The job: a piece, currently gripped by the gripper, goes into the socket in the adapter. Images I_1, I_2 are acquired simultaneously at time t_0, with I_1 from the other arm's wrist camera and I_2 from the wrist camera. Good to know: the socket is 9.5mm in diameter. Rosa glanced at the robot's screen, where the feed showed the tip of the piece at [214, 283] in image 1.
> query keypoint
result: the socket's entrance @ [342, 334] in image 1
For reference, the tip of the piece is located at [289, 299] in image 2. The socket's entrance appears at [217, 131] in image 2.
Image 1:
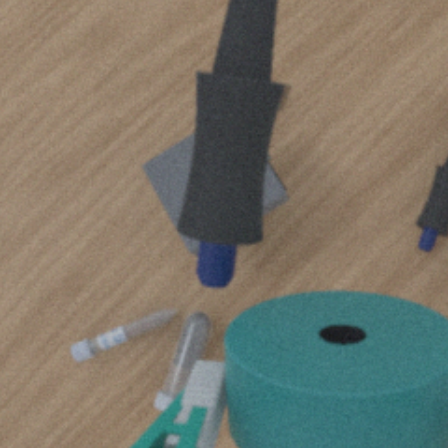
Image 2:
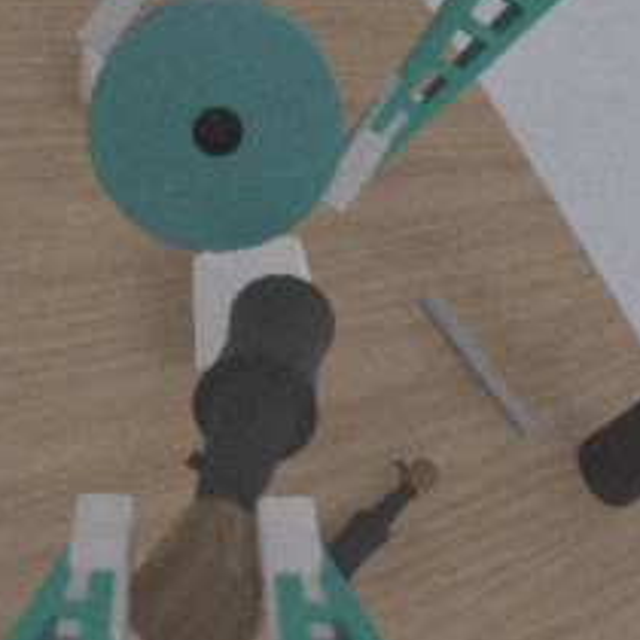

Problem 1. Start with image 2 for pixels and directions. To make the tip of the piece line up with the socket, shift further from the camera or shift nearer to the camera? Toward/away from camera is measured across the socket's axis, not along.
Nearer
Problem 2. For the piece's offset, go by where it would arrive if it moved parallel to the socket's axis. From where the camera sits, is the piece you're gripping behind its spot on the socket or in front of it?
Behind
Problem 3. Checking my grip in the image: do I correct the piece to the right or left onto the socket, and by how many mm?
Left, 13.6 mm
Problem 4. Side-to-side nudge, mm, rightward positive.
-13.6 mm
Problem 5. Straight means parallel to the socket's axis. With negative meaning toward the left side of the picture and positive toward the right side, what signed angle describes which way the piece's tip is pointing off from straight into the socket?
+8°
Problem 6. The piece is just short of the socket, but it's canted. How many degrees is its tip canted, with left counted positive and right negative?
-8°
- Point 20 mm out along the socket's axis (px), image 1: [345, 237]
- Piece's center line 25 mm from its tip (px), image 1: [227, 174]
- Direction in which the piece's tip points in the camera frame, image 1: [-0.16, 0.98, 0.12]
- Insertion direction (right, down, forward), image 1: [-0.05, 0.98, 0.20]
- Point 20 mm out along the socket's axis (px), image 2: [213, 160]
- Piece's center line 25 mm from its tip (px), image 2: [272, 354]
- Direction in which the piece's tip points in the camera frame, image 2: [0.13, -0.25, 0.96]
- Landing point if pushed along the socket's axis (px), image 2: [289, 296]
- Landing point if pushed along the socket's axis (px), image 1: [214, 291]
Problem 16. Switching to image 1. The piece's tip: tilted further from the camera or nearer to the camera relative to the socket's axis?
Nearer
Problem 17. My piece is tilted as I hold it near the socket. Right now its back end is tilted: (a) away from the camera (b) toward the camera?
a
